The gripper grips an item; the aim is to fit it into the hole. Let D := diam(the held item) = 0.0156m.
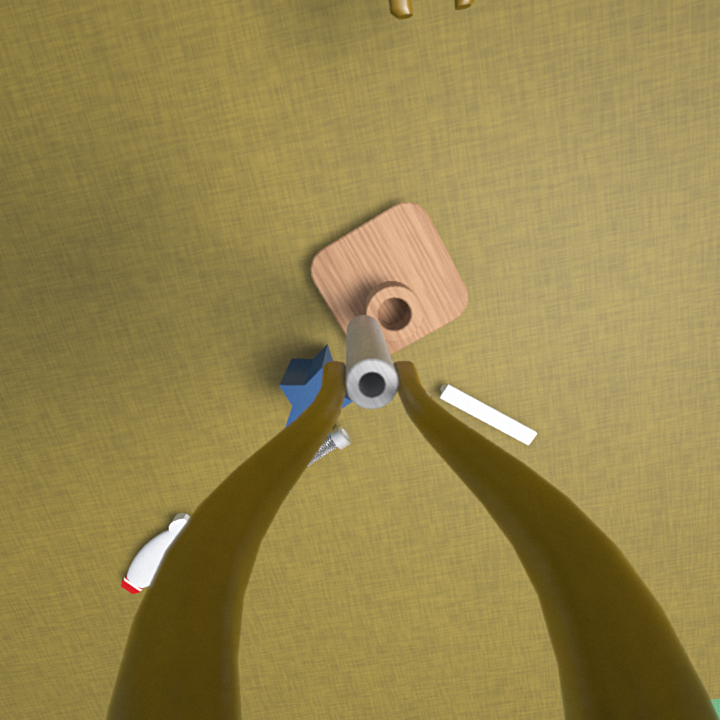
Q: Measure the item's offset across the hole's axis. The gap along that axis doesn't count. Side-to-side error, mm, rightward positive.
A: -14.6 mm
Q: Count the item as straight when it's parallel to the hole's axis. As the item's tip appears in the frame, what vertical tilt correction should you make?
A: Tip tilted up
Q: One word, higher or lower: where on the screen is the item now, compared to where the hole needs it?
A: lower
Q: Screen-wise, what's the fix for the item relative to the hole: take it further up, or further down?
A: Take it further up on the screen.
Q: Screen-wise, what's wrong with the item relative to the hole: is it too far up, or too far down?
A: It's too far down on the screen.
